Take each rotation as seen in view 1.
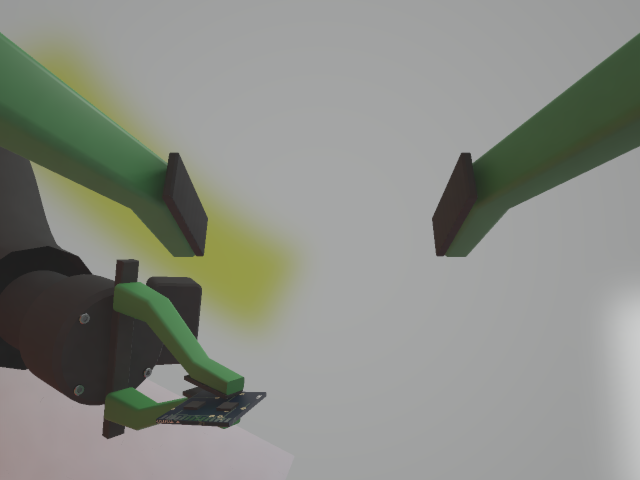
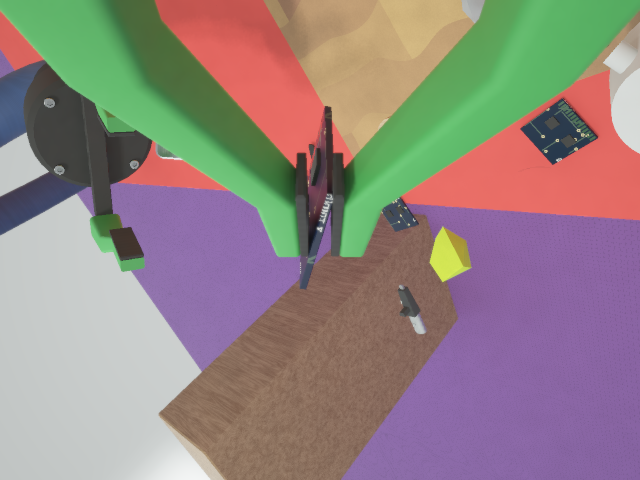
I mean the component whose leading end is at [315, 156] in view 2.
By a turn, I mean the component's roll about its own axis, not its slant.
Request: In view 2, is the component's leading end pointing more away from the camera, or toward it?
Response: away
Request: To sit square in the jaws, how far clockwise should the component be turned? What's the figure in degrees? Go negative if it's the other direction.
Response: +12
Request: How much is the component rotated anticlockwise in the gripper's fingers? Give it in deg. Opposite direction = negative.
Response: +12
